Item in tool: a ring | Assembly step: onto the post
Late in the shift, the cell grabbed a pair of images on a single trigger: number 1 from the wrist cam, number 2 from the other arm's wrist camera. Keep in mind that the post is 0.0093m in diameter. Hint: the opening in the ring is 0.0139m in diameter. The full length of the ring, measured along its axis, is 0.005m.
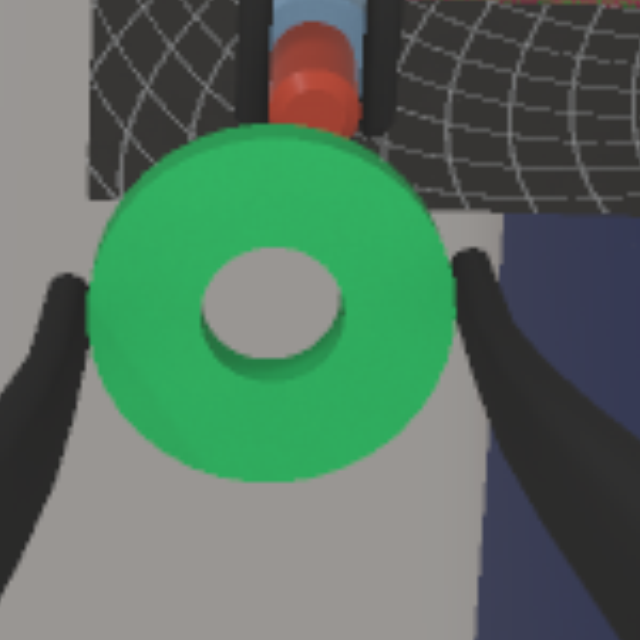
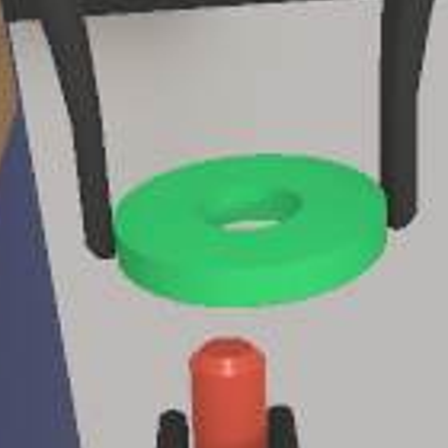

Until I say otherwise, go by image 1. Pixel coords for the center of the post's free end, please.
(314, 117)
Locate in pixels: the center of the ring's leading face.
(270, 294)
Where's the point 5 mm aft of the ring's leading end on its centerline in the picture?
(272, 314)
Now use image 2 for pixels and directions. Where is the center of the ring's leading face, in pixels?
(251, 242)
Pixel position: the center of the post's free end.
(226, 347)
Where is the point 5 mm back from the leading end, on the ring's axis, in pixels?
(248, 208)
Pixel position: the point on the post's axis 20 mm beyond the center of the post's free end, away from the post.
(220, 190)
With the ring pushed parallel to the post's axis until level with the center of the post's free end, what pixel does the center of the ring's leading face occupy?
(253, 296)
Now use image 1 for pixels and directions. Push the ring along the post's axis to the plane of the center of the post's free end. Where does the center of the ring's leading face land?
(271, 259)
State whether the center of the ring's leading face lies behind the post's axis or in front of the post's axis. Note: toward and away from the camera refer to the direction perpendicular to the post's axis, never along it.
Behind
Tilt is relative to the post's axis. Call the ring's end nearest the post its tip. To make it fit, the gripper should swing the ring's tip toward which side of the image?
Right
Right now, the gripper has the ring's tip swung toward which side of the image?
Left
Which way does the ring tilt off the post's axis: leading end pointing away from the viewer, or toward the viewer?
Away
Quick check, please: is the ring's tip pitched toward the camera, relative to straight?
No
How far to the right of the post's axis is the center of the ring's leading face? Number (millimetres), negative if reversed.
-4
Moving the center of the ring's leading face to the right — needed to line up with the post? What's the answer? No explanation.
Yes
